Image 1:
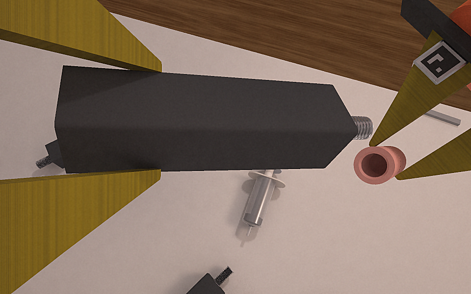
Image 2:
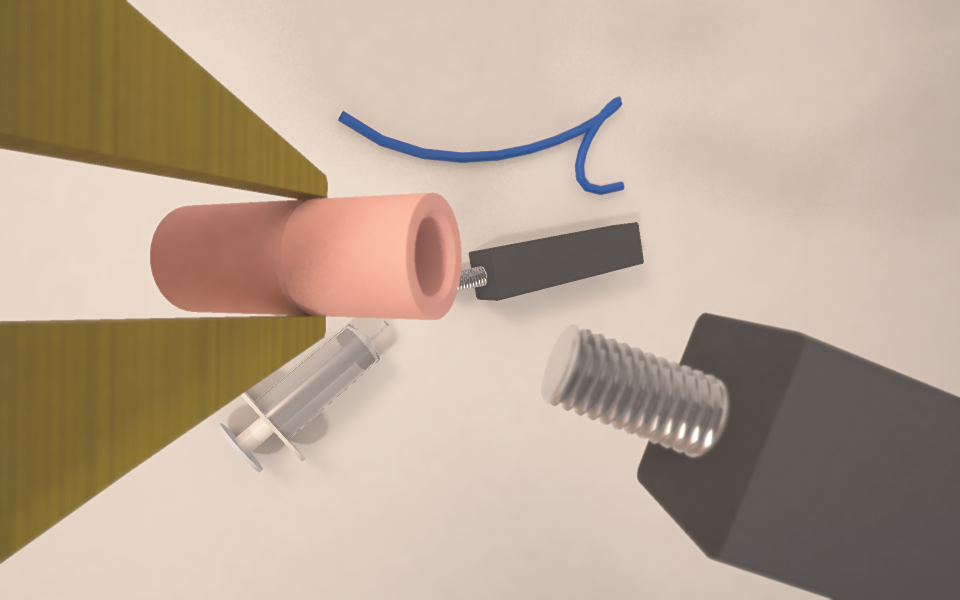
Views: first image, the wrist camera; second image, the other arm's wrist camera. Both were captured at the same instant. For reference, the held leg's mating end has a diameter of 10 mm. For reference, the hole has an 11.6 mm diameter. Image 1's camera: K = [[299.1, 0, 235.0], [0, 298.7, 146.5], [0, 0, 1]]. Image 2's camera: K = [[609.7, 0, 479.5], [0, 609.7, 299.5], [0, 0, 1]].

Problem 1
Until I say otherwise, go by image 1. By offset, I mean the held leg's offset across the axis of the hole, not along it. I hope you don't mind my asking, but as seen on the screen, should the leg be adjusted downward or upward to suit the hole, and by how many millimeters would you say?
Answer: Downward, 17.0 mm

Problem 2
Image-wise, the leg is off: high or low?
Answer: High

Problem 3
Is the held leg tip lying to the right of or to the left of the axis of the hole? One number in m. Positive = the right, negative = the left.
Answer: 0.0005

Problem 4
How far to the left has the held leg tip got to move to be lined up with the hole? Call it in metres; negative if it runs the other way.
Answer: 0.0005

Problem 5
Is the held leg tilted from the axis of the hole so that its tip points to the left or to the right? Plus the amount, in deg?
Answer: 33 degrees right

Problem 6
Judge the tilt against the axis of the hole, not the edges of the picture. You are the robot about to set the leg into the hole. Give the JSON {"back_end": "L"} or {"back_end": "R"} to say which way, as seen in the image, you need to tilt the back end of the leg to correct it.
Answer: {"back_end": "R"}
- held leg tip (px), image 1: (364, 128)
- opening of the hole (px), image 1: (373, 165)
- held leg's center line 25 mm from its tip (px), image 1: (315, 126)
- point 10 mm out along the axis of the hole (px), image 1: (369, 166)
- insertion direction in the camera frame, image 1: [0.58, -0.01, 0.82]
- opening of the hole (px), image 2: (436, 256)
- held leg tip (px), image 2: (557, 362)
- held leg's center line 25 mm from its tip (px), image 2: (748, 433)
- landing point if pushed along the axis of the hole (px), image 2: (397, 353)
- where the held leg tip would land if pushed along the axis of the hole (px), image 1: (374, 130)

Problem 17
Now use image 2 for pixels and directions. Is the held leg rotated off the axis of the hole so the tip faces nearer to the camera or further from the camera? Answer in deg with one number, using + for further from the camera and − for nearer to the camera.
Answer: -28

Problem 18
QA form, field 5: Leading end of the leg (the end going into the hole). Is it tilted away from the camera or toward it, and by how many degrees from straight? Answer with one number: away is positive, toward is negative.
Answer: -28°
